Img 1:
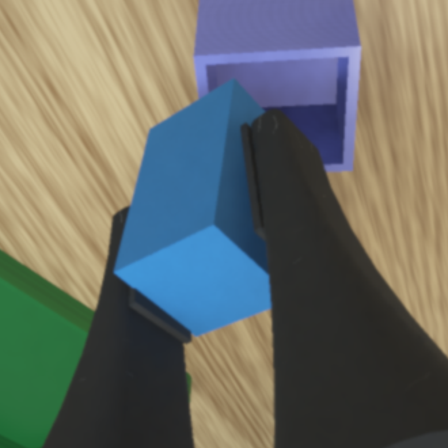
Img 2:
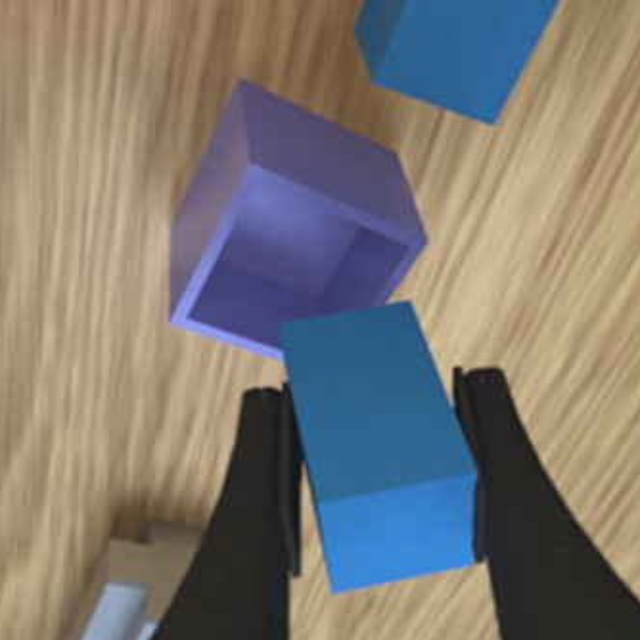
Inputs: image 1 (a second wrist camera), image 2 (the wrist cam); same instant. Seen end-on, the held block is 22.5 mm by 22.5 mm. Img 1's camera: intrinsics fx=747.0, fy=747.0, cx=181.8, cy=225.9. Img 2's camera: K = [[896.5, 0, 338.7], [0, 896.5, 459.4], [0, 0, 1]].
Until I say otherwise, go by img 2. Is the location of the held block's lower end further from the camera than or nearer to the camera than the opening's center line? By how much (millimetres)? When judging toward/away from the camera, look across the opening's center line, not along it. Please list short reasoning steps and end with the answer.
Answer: Img 2: tip at (349, 361), opening at (296, 283)
Img 1: tip at (224, 139), opening at (277, 117)
Let g be the gap along the axis, d the offset away from img 2's camera, and s the offset to the right in img 2
s ≈ 6.5 mm
In img 2 it looks 14.7 mm out along the axis: 0.58 g + 0.82 d - 0.03 s = 14.7
In img 1 it looks 4.1 mm out along the axis: 0.62 g - 0.63 d + 0.47 s = 4.1
Solving: g = 11.7 mm, d = 9.9 mm
=> further, 9.9 mm
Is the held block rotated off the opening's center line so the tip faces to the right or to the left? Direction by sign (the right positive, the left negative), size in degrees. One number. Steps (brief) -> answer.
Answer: Tip at (349, 361)
30 mm back along its center line: (387, 491)
If it were straight, that would be at (376, 488)
The difference has a component of 10.5 px to the right
At about 6.58 px/mm, that's 10.5 / 6.58 = 1.6 mm
Its tail end leans asin(1.6 / 30) = 3° that way, so its tip points to the left
=> -3
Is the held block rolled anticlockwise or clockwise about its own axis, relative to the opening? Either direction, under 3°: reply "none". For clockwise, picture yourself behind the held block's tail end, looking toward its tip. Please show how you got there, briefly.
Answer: Across its tip, its midline runs from (286, 373) to (412, 349)
Matched to the opening, that would run from (292, 344) to (402, 378)
So it's rolled about 34° anticlockwise
=> anticlockwise
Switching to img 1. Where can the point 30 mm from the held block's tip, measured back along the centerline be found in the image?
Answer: (209, 247)
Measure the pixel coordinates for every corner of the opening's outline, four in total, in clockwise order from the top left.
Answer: (205, 64), (349, 56), (343, 164), (216, 169)
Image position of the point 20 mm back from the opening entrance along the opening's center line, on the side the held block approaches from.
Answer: (279, 178)
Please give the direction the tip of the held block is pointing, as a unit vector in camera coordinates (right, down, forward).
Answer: [0.13, -0.73, 0.67]
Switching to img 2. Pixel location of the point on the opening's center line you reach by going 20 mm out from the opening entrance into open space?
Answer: (308, 355)
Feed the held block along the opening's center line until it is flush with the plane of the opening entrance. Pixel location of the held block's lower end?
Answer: (340, 320)
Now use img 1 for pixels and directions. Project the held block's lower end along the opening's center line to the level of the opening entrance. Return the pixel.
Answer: (226, 104)
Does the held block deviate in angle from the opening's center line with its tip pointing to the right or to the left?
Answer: right
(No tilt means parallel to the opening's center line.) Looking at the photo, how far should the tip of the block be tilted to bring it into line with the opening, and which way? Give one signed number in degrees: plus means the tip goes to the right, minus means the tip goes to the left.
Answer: -4°
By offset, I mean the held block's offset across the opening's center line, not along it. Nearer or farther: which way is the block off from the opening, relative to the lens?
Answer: Nearer
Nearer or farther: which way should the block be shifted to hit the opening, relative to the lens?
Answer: Farther
